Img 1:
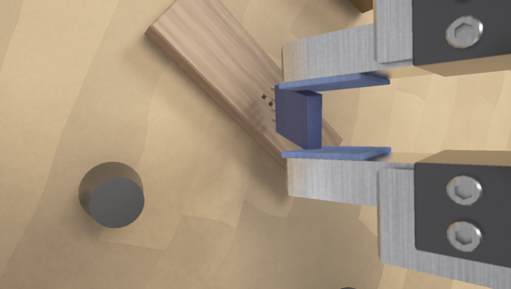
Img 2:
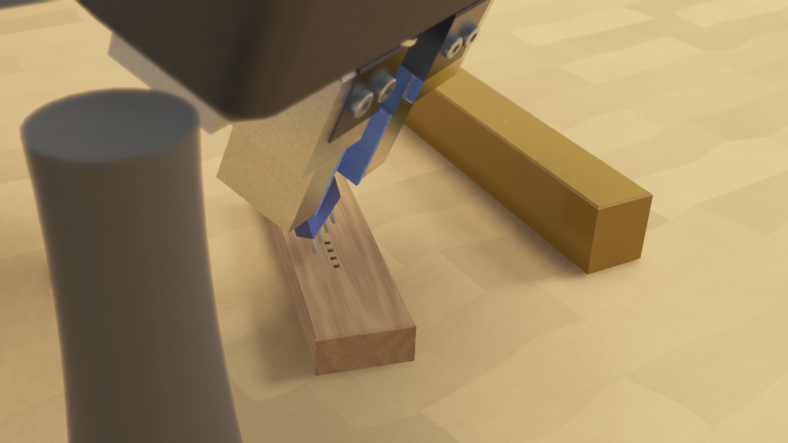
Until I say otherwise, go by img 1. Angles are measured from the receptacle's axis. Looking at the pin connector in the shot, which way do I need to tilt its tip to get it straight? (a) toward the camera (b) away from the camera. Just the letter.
a
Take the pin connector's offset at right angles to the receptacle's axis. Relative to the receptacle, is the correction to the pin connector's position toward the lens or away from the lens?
Away from the lens
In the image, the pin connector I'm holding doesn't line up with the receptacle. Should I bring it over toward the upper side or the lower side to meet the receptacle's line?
lower
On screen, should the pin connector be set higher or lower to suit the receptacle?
lower
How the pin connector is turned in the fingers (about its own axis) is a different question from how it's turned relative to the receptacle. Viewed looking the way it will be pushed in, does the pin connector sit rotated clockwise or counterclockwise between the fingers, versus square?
counterclockwise
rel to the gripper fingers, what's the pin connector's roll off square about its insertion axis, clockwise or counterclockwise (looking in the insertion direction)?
counterclockwise
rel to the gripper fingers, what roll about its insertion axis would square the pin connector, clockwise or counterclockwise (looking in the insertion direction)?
clockwise
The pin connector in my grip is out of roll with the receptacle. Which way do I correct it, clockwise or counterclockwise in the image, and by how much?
Counterclockwise, by 39°.
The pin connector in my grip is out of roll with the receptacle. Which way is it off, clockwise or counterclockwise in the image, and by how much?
Clockwise, by 39°.
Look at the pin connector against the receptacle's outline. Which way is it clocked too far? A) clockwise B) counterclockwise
A
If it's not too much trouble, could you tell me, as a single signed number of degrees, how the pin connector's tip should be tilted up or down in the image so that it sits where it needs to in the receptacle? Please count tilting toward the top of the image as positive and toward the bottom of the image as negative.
-14°
